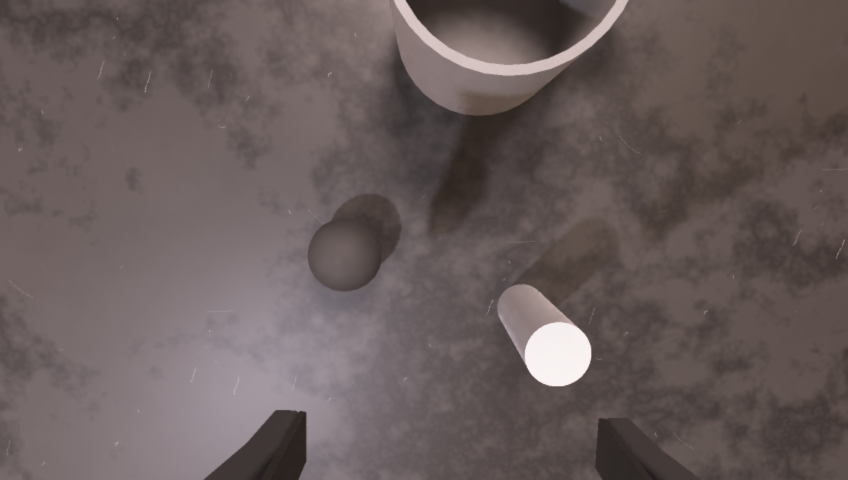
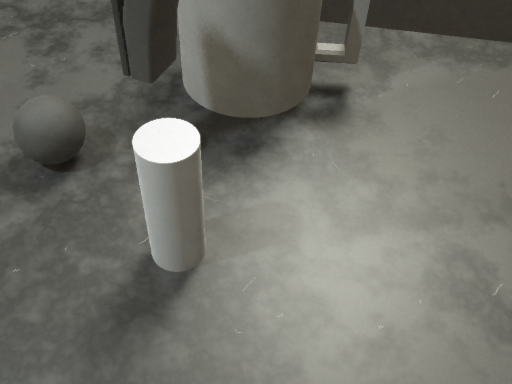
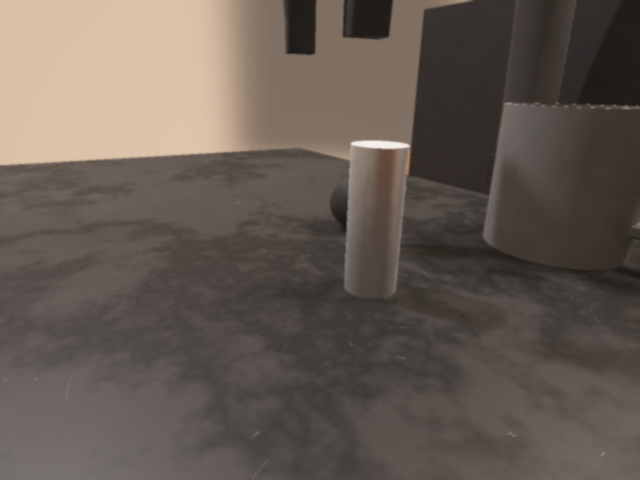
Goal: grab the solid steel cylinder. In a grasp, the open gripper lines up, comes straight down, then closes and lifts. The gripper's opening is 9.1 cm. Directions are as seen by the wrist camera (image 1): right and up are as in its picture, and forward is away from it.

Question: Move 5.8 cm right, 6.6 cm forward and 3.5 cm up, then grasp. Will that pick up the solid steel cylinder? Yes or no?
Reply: No

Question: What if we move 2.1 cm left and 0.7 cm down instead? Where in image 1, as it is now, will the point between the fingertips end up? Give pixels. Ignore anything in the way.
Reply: [384, 460]

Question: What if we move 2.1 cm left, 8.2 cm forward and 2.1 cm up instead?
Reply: [399, 325]
